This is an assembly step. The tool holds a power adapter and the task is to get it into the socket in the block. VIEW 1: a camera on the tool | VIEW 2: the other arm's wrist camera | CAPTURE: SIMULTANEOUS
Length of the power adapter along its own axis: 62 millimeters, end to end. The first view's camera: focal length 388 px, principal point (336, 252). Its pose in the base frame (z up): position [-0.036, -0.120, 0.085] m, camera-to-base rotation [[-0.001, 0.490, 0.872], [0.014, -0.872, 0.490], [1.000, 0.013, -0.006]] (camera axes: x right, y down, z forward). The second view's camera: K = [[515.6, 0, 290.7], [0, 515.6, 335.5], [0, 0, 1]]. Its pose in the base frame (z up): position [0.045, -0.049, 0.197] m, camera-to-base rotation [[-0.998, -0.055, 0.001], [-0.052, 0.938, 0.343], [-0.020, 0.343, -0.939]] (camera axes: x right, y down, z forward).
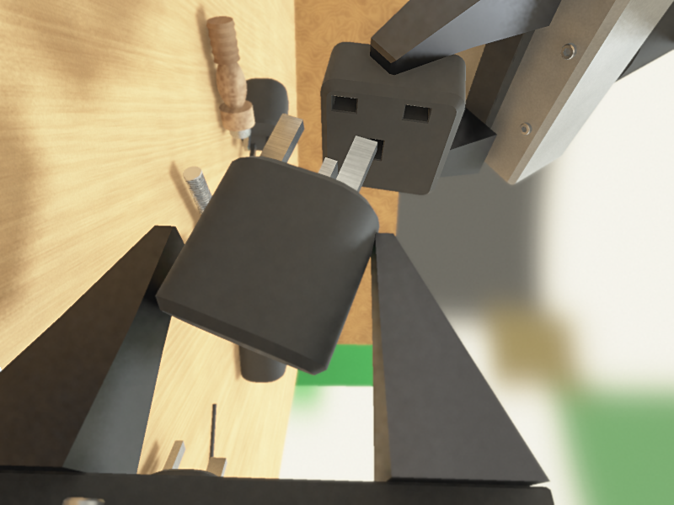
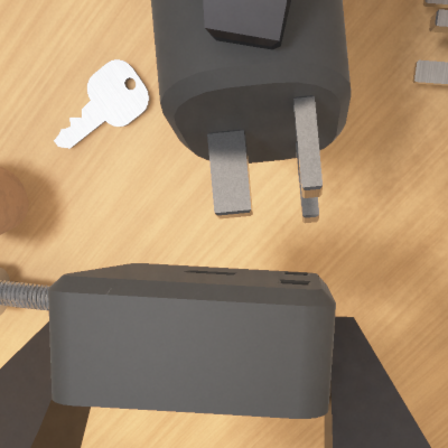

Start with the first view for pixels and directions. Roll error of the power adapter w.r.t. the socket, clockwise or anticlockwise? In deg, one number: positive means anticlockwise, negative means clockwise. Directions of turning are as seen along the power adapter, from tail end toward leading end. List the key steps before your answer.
Across its leading end, its midline runs from (289, 137) to (375, 164)
Matched to the socket, that would run from (289, 137) to (375, 164)
So it's rolled about 0°
Final answer: 0
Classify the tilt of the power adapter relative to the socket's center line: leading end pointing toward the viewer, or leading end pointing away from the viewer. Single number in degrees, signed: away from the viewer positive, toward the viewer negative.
-10
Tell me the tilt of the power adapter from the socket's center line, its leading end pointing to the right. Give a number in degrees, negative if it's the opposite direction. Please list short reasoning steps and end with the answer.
Leading end at (331, 151)
50 mm back along its center line: (261, 301)
If it were straight, that would be at (294, 302)
The difference has a component of 36.5 px to the left
At about 3.97 px/mm, that's 36.5 / 3.97 = 9.2 mm
Its tail end leans asin(9.2 / 50) = 11° that way, so its leading end points to the right
Final answer: 11
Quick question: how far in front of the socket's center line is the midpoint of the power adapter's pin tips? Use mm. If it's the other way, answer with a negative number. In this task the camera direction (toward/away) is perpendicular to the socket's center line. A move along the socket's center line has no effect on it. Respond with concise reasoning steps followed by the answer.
The first view: leading end at (331, 151), socket at (376, 133)
The second view: leading end at (268, 212), socket at (248, 274)
Let g be the gap along the axis, d the offset away from the first view's camera, and s the offset to the right in the first view
s ≈ -12.8 mm
In the first view it looks 7.1 mm out along the axis: 0.69 g + 0.73 d + 0.05 s = 7.1
In the second view it looks 13.7 mm out along the axis: 1.0 g + 0.02 d - 0.08 s = 13.7
Solving: g = 12.7 mm, d = -1.4 mm
Final answer: 1.4
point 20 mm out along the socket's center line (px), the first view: (368, 180)
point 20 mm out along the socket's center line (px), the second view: (252, 170)
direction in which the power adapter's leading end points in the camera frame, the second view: [0.09, 1.00, -0.01]
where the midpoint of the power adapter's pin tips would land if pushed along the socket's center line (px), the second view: (265, 271)
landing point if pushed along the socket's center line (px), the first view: (338, 121)
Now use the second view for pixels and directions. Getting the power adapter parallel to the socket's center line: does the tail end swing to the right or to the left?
right
